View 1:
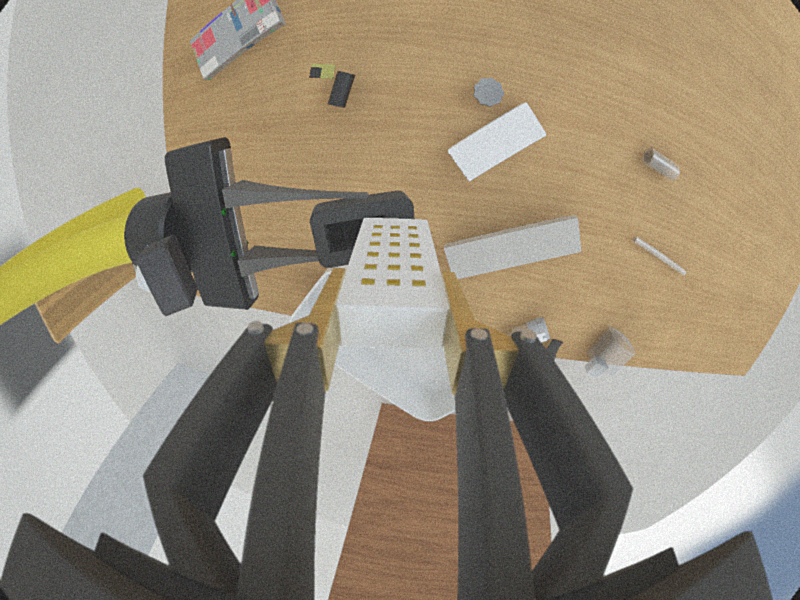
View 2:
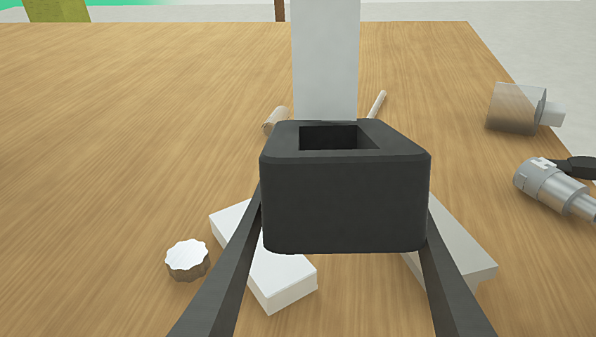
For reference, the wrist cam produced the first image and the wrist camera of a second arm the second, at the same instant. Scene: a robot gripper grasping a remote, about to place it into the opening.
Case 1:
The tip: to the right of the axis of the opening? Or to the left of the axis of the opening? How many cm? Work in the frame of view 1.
2.3 cm right
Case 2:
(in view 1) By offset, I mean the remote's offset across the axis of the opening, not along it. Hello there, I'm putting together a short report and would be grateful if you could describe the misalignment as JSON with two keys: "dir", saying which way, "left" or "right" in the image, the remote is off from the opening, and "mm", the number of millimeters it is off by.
{"dir": "right", "mm": 23}
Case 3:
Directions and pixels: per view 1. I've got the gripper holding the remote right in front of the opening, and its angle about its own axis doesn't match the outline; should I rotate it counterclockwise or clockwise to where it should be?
Rotate it 8° counterclockwise.
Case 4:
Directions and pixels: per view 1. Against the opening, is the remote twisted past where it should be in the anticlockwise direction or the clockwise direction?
clockwise
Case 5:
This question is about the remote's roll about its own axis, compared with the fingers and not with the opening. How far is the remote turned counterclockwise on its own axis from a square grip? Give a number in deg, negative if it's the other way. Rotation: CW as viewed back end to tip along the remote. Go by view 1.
0
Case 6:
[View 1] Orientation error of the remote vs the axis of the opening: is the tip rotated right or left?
Right
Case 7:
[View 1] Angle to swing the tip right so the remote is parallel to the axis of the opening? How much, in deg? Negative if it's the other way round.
-9
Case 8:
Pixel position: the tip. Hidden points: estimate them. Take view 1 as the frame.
(395, 232)
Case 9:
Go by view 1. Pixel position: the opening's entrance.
(356, 233)
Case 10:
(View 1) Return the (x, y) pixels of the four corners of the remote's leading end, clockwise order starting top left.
(365, 218), (425, 220), (423, 245), (366, 243)
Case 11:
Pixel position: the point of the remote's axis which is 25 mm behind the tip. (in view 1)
(394, 248)
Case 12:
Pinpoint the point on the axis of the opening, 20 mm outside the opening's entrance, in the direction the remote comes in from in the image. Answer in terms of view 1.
(358, 246)
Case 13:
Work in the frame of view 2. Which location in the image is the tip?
(329, 106)
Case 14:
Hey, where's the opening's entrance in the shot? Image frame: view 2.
(332, 135)
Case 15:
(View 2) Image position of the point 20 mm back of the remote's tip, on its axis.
(329, 43)
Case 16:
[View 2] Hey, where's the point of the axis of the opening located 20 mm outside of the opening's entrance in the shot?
(332, 61)
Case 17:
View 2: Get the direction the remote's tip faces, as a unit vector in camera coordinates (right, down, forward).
[0.03, 0.91, 0.41]
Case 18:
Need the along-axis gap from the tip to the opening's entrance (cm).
0.6
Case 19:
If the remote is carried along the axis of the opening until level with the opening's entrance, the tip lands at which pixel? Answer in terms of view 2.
(329, 123)
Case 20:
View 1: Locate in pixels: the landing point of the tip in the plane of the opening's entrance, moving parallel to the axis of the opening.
(393, 229)
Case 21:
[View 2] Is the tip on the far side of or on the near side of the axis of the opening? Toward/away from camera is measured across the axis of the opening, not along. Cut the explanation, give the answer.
Far side
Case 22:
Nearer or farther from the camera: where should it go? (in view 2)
nearer
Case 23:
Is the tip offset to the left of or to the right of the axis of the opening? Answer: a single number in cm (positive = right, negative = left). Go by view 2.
-0.1
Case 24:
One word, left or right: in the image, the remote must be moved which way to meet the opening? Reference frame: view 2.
right
